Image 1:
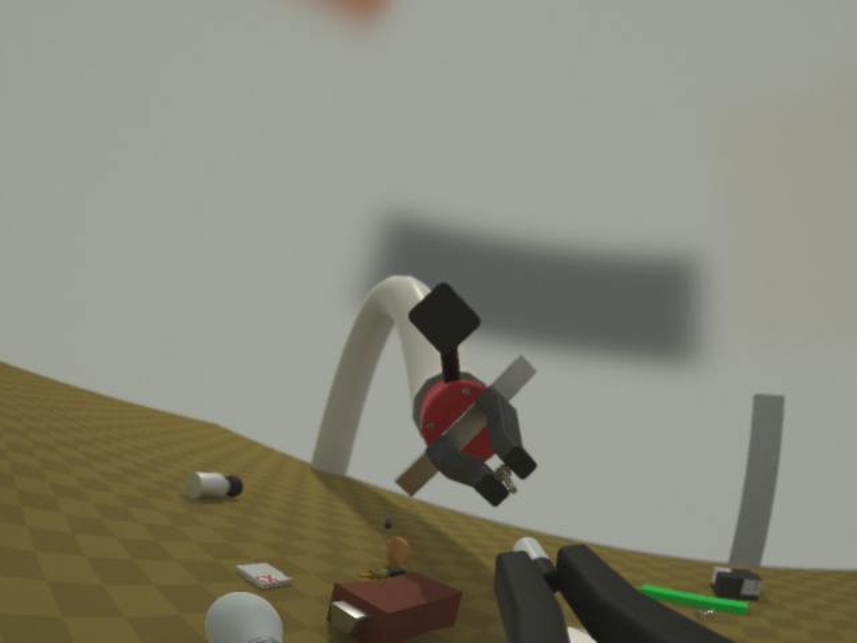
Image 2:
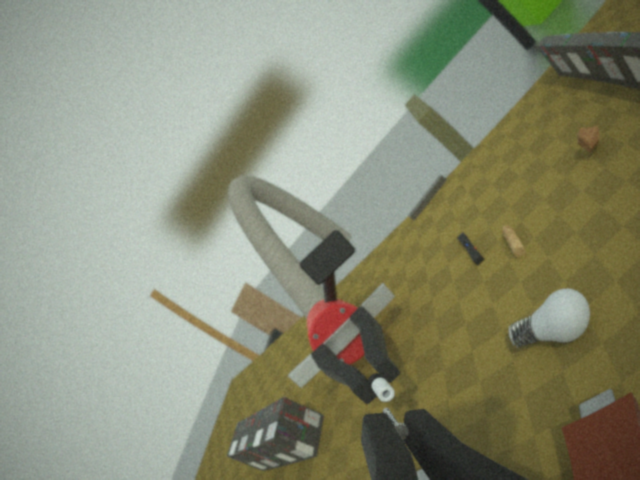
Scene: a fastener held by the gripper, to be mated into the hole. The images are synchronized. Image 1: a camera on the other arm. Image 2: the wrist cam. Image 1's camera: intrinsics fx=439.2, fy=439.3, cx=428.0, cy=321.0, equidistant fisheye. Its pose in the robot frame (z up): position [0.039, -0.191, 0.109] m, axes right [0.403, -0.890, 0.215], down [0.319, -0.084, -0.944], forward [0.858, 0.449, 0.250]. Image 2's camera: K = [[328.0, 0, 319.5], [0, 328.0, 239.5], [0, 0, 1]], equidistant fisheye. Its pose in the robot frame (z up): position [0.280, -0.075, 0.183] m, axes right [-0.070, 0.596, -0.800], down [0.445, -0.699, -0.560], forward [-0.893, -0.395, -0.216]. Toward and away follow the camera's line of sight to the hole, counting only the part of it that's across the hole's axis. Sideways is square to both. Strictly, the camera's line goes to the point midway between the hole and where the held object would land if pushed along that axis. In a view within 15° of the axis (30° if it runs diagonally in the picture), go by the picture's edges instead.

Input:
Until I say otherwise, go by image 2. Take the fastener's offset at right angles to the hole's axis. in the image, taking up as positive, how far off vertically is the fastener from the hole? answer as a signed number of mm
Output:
+5 mm

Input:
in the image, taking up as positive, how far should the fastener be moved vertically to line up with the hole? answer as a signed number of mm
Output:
-5 mm

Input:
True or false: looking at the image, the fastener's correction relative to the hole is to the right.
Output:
True

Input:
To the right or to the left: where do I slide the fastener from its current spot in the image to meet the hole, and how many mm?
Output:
To the right, 9 mm

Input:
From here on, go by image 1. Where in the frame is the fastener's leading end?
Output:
(513, 490)

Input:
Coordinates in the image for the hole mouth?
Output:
(525, 548)

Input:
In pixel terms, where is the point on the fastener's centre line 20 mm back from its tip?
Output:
(502, 473)

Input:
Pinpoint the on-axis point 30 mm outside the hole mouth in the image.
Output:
(503, 514)

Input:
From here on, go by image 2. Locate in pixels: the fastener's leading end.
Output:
(386, 410)

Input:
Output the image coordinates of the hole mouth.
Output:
(386, 394)

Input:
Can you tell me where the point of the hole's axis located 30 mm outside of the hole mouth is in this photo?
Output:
(406, 419)

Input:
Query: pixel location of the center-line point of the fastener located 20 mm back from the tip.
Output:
(398, 431)

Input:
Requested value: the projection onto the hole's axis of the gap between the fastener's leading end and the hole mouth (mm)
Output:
29 mm

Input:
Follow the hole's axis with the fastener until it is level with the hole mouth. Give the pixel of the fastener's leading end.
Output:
(369, 387)

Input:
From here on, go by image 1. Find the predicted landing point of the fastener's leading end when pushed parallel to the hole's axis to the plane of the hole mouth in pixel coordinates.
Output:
(537, 519)
